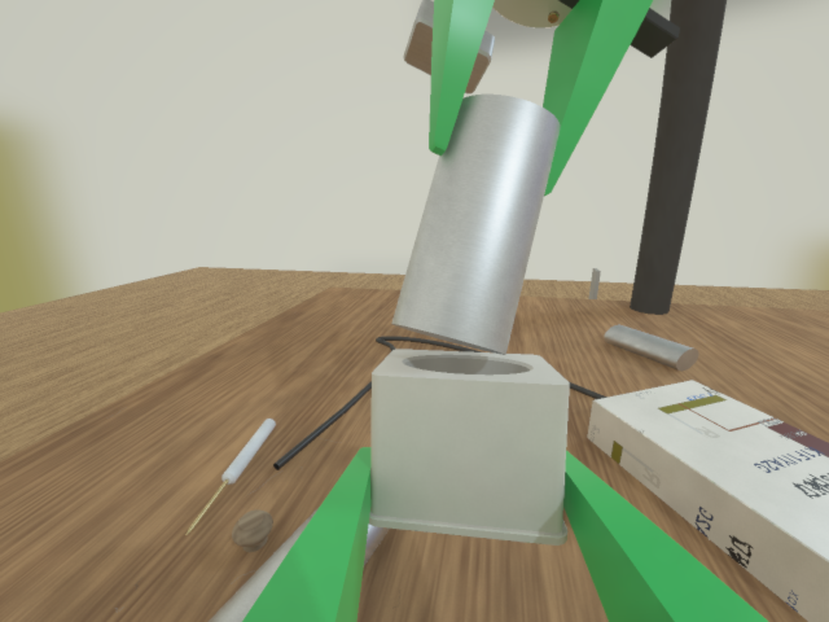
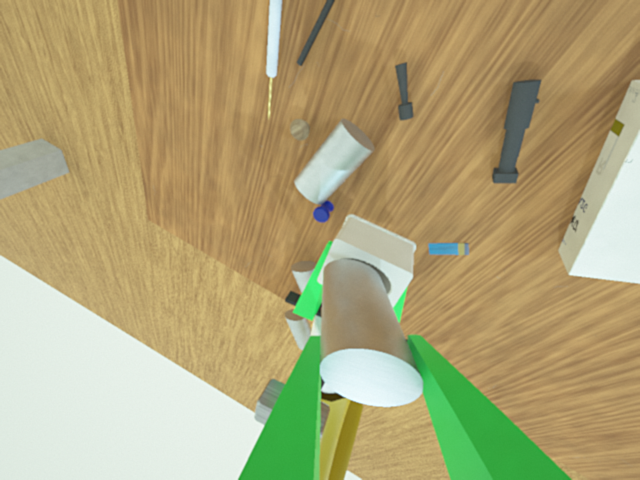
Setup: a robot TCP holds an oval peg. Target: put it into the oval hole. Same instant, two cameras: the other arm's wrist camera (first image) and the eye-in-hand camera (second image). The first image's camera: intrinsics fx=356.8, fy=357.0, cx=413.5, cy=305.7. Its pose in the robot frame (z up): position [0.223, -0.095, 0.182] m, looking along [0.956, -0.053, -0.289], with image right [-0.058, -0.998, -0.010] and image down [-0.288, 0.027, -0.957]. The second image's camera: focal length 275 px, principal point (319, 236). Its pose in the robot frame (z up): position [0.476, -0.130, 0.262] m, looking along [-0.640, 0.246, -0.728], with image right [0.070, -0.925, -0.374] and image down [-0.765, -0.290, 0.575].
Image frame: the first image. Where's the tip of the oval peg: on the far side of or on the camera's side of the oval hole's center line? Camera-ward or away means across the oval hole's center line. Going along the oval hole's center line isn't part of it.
Far side
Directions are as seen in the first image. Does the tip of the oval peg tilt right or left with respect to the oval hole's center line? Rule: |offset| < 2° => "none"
Left
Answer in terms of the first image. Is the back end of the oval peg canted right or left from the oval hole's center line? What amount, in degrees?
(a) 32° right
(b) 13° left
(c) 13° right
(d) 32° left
c
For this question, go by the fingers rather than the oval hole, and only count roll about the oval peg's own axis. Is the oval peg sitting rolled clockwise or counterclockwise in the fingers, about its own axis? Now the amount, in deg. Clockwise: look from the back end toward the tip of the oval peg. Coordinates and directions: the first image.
Clockwise, 20°
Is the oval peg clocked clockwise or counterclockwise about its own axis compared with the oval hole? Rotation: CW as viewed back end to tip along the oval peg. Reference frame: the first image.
Counterclockwise
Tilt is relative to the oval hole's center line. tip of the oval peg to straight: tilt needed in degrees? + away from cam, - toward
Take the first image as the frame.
+13°
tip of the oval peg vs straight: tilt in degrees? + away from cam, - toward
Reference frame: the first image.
-13°
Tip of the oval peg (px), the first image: (447, 339)
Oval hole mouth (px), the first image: (465, 363)
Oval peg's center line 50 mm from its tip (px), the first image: (482, 206)
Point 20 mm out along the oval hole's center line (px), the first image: (467, 305)
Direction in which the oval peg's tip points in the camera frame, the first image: [-0.27, 0.96, -0.12]
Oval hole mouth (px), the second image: (361, 278)
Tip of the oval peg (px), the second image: (352, 277)
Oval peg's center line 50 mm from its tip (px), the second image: (361, 322)
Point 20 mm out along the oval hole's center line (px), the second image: (356, 295)
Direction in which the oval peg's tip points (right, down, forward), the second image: [0.03, -0.30, 0.95]
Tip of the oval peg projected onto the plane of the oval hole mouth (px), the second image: (354, 271)
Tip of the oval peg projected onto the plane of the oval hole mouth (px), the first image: (447, 361)
